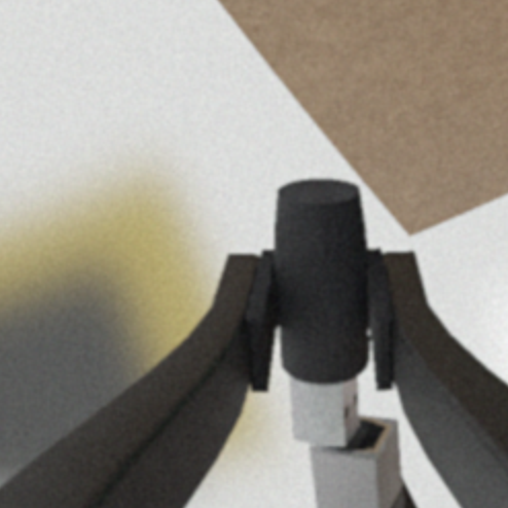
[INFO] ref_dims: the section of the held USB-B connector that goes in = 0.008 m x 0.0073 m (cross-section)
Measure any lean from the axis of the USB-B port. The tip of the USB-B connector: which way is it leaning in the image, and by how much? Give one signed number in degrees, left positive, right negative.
2.5°
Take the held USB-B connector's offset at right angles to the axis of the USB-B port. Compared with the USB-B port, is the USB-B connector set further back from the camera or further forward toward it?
Further forward
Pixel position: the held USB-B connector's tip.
(328, 432)
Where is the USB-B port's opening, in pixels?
(354, 434)
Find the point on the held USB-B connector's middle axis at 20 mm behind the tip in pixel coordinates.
(323, 315)
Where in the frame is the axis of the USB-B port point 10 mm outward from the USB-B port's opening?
(349, 380)
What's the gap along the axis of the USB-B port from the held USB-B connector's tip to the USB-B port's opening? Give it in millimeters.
2.1 mm
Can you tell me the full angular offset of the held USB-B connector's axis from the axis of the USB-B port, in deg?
2.5
